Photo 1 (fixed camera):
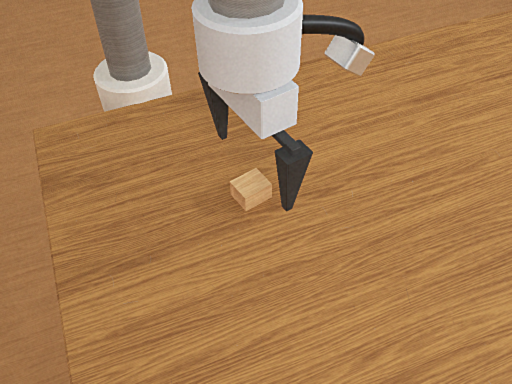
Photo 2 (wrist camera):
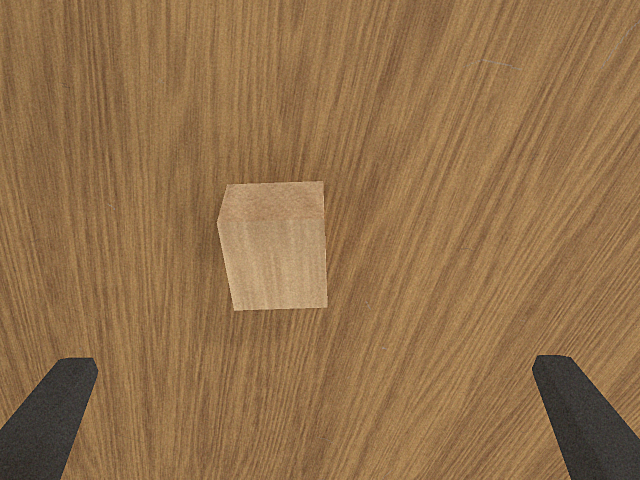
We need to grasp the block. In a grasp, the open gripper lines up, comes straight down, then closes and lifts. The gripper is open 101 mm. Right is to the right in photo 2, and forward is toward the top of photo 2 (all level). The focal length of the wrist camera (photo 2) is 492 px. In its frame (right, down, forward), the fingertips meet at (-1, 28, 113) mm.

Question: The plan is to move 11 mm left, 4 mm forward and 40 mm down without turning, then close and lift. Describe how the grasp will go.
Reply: It's held firmly, and lifts cleanly.

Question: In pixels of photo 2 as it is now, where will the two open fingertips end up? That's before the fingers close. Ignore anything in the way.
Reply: (101, 244) and (451, 243)
